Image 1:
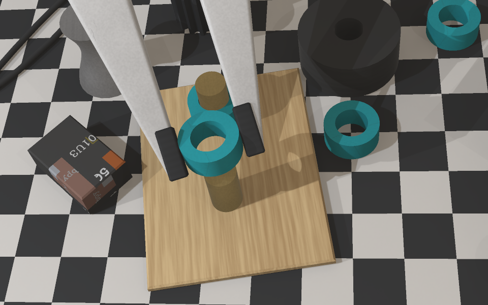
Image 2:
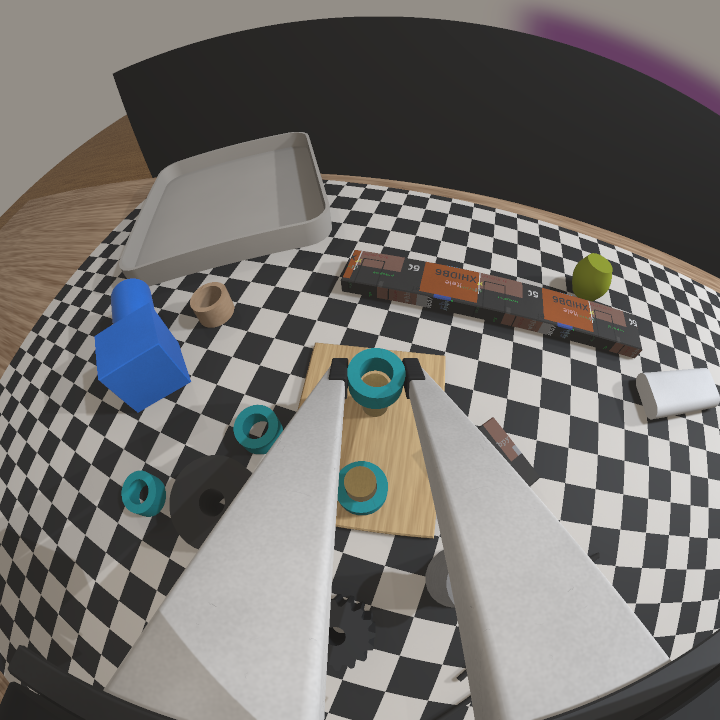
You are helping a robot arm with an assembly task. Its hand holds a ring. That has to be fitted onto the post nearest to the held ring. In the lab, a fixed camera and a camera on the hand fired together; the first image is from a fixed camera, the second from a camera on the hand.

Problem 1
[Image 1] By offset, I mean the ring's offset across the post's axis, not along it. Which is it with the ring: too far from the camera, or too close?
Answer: Too far from the camera, 3.7 mm.
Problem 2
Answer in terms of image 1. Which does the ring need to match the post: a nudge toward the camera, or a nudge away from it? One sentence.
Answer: It needs a nudge toward the camera.
